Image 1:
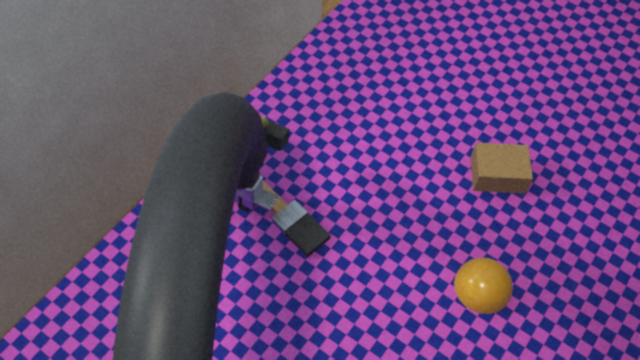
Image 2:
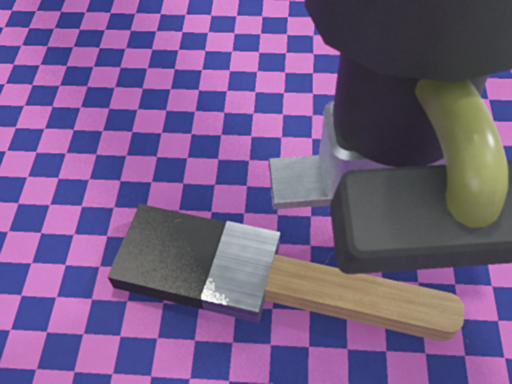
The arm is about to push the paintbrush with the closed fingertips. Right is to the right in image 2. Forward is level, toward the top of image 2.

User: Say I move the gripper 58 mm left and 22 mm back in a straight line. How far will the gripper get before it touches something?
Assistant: About 25 mm
